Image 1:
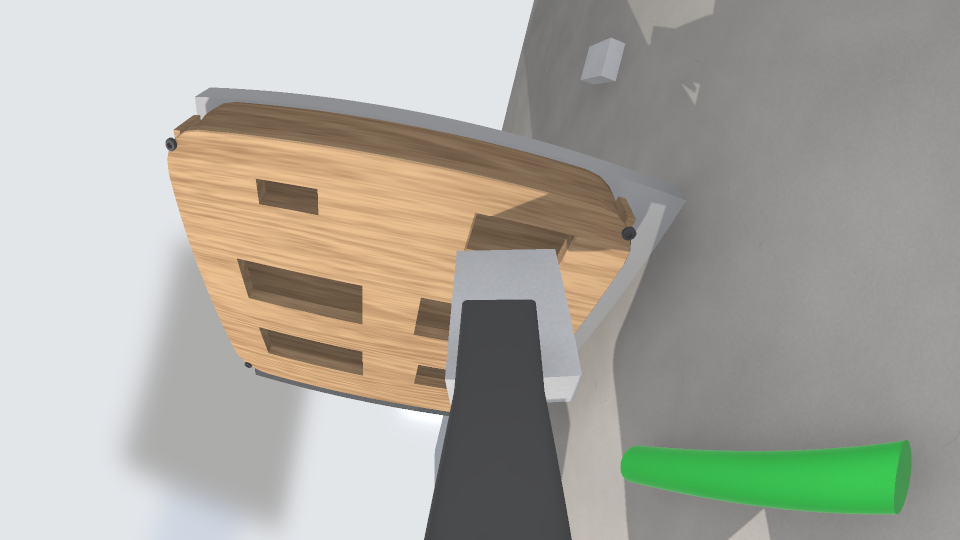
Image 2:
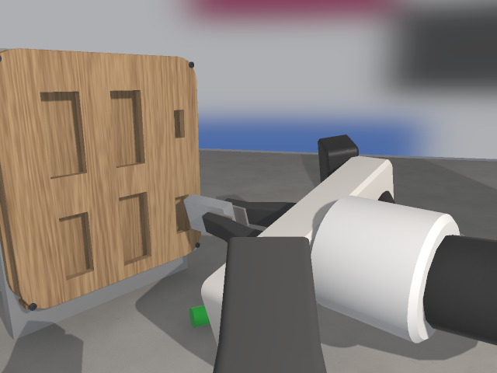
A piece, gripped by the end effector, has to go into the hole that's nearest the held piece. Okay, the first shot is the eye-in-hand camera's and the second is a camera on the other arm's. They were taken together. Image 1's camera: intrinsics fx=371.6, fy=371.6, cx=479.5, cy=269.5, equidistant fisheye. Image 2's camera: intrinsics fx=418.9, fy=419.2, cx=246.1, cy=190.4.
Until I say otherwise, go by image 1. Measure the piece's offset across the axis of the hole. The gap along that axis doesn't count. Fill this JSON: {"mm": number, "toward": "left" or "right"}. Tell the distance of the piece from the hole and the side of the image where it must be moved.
{"mm": 4.3, "toward": "right"}

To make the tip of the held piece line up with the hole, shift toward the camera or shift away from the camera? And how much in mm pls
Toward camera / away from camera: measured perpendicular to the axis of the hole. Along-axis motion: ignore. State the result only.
Away, 1.8 mm

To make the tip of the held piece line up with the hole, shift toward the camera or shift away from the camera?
Away

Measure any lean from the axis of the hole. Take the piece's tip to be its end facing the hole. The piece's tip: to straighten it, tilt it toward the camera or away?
Toward, by 3.9°.

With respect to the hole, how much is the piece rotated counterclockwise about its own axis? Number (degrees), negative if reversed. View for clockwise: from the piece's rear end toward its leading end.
16.6

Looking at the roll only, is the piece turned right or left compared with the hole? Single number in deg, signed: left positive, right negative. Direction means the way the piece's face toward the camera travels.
16.6

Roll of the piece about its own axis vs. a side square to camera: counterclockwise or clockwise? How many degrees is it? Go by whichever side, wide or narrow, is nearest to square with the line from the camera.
Clockwise, 3.1 deg

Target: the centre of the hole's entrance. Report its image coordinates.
[520, 243]

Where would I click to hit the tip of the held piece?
[506, 264]

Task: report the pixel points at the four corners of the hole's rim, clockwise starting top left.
[476, 214], [575, 237], [557, 269], [466, 250]

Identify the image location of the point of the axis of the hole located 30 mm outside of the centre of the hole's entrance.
[526, 325]

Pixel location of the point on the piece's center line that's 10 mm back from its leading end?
[507, 289]

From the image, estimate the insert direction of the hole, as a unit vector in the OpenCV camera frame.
[0.03, -0.70, 0.71]

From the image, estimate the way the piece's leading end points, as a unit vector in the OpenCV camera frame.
[0.01, -0.65, 0.76]

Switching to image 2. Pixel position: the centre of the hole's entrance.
[183, 214]

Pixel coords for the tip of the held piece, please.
[191, 211]

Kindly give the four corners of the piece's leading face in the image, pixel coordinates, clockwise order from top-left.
[183, 200], [192, 193], [200, 222], [191, 228]

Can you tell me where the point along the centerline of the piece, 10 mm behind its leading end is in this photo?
[201, 213]

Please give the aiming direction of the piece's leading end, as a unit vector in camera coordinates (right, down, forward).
[-0.79, -0.15, 0.60]

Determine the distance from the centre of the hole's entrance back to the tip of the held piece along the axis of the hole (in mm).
10.4 mm

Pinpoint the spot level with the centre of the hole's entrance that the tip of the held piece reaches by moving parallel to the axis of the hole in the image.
[183, 208]

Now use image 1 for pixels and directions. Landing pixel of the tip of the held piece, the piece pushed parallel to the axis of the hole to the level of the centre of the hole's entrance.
[505, 239]

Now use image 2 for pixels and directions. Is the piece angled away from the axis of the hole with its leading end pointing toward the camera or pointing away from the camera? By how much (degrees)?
Toward, 3.7 deg
